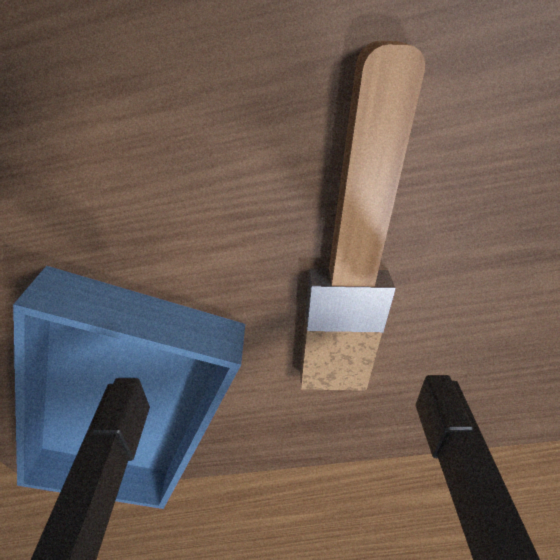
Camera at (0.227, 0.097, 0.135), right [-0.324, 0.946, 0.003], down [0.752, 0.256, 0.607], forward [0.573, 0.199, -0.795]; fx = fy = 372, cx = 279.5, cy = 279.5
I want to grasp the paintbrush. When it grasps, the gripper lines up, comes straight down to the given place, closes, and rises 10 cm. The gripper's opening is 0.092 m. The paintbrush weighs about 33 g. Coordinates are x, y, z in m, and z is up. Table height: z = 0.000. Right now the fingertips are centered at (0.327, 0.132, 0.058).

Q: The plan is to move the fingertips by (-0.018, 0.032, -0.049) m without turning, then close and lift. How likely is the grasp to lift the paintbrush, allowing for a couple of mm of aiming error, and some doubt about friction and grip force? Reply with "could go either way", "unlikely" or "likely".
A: likely
